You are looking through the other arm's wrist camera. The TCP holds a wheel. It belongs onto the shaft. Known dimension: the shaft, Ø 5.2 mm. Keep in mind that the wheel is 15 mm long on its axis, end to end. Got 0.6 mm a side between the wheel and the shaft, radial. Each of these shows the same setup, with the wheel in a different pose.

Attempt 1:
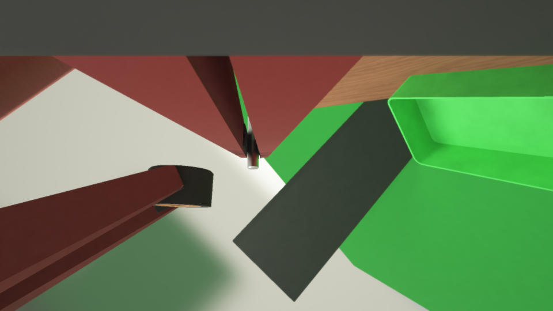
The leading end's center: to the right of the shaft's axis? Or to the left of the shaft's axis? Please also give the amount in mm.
29.9 mm left
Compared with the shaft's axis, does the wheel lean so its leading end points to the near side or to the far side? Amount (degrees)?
1.4 degrees to the near side
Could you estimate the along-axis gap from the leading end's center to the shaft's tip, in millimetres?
0.9

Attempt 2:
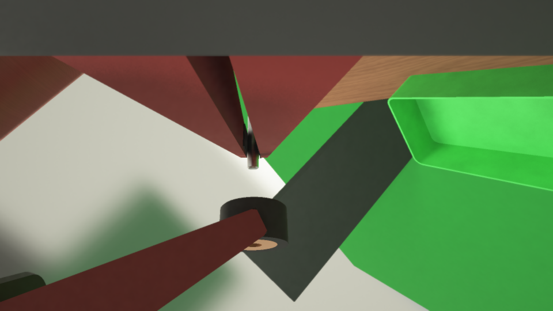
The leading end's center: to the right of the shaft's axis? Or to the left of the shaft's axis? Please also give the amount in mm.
0.7 mm right
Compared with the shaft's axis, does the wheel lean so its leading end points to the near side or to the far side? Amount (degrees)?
14.8 degrees to the far side
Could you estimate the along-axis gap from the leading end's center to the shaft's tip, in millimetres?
16.9

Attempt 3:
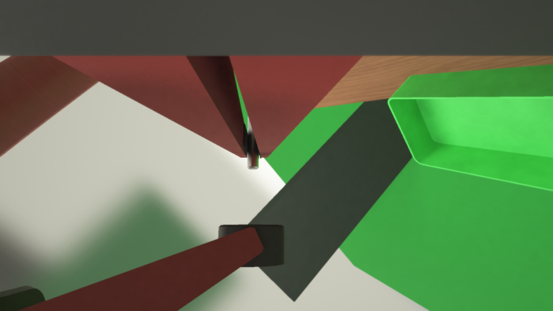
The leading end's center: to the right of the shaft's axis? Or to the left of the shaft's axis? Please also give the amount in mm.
0.0 mm
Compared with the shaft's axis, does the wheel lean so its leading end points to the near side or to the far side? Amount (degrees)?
0.0 degrees
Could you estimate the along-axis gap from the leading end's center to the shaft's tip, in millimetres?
23.7

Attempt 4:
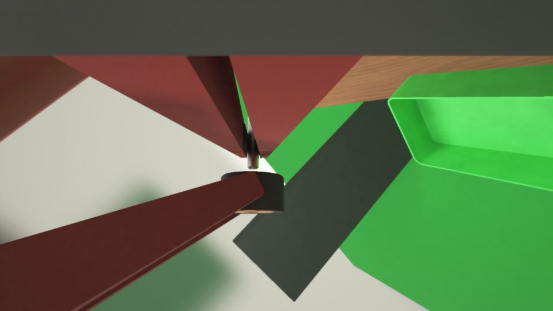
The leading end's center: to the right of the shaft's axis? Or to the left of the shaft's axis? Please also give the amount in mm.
0.0 mm
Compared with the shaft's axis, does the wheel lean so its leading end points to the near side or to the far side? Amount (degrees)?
0.0 degrees
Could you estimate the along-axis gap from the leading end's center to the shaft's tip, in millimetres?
3.4

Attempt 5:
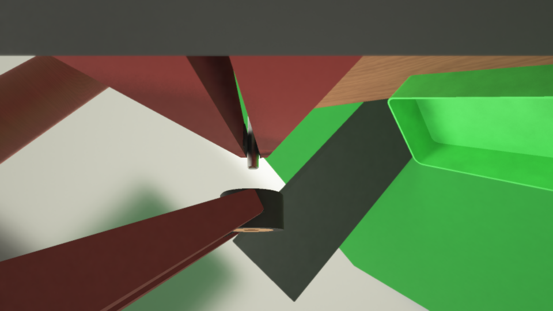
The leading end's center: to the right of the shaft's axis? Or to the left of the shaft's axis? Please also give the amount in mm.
0.1 mm left
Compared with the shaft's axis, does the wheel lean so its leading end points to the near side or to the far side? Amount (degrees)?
4.1 degrees to the far side
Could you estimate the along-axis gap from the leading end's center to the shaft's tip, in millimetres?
10.8
